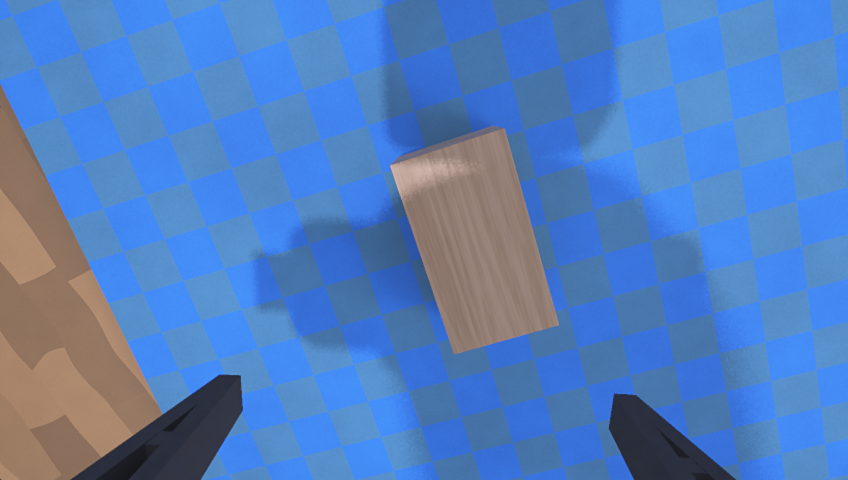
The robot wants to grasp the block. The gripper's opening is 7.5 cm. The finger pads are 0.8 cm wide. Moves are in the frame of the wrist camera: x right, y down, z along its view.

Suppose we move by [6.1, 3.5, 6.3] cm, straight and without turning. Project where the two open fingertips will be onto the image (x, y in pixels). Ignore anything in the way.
[495, 437] and [722, 449]

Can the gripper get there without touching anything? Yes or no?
Yes
